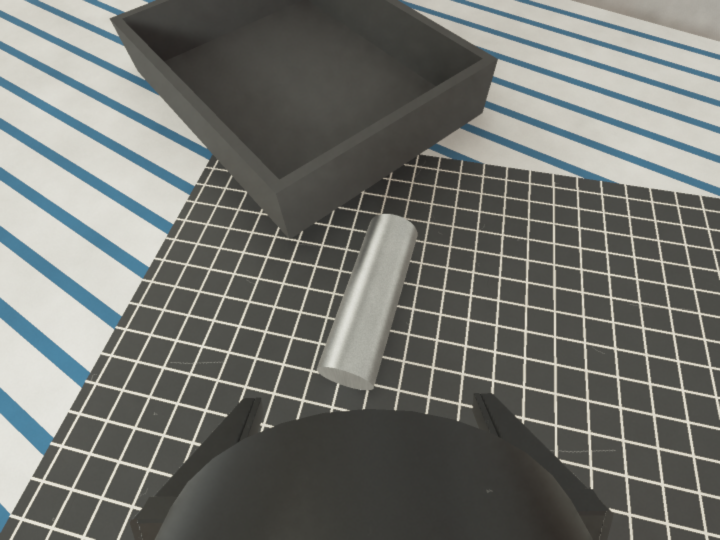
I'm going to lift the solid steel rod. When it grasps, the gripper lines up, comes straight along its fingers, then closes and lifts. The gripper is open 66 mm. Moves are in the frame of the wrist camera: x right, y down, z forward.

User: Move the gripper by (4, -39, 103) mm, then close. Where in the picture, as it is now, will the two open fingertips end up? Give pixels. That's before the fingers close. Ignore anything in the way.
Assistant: (313, 276) and (430, 273)

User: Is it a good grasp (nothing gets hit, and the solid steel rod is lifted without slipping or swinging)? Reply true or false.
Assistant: false
